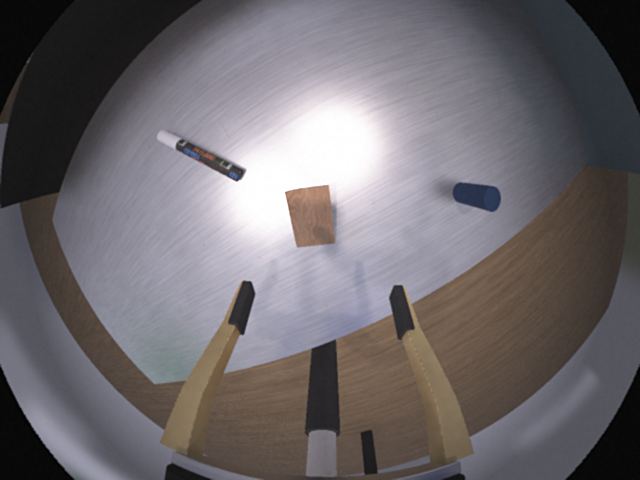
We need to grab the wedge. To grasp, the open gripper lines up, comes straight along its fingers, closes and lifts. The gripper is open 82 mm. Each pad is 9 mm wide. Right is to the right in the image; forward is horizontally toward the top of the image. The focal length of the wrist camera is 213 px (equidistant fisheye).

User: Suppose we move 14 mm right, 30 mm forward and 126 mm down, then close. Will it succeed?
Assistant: No.

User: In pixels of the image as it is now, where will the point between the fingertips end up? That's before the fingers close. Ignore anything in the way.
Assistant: [337, 208]

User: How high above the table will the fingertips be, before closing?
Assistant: 8 mm

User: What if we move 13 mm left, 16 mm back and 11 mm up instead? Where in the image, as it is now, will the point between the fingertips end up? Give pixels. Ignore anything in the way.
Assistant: [299, 323]

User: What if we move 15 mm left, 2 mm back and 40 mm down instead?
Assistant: [303, 266]
